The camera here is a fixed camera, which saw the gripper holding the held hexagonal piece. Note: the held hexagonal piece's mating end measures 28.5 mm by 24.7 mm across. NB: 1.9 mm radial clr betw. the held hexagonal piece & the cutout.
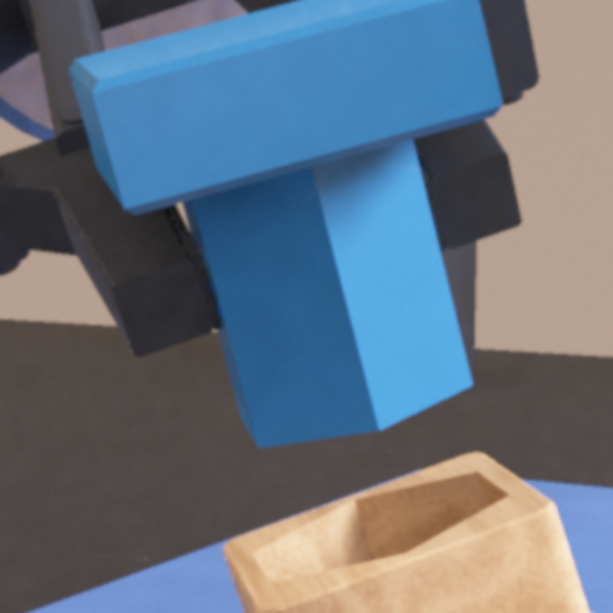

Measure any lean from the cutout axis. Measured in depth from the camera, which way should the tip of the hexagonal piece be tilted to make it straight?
Toward the camera
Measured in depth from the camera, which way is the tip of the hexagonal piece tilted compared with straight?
Away from the camera
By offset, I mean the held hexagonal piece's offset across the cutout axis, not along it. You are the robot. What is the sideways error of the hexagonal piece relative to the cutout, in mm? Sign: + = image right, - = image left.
+1.9 mm
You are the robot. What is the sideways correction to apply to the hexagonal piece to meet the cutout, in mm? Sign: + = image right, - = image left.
-1.9 mm
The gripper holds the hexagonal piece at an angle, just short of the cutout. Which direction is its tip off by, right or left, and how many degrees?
Left, 4 degrees
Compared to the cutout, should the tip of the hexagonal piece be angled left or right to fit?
Right.
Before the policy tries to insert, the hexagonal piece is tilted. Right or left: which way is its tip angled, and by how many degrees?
Left, 4 degrees
